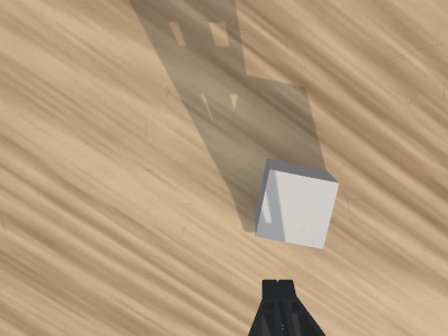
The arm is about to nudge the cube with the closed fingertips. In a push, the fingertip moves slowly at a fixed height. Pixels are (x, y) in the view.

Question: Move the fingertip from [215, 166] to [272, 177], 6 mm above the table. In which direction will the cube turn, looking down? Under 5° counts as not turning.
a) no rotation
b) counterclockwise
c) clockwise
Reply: c
